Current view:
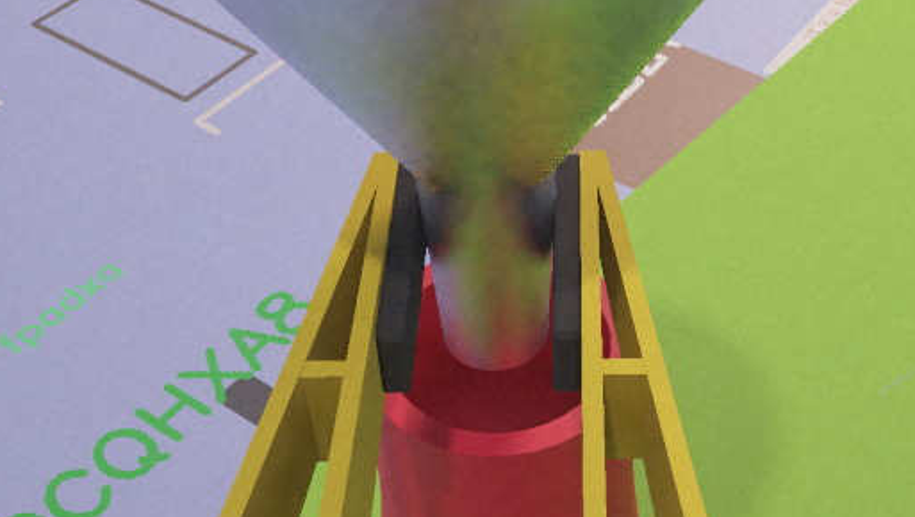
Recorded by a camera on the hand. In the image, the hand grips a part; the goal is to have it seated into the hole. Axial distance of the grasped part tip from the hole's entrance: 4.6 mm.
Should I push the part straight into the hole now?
Yes. It's lined up and straight, so slide it straight in.
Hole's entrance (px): [499, 343]
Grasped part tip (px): [495, 330]
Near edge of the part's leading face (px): [498, 370]
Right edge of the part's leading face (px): [547, 326]
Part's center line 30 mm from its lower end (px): [481, 87]
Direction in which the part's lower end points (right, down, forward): [0.00, 0.77, 0.63]
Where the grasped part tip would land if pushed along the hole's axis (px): [497, 361]
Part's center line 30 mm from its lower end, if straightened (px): [481, 87]
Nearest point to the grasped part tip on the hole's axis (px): [498, 312]
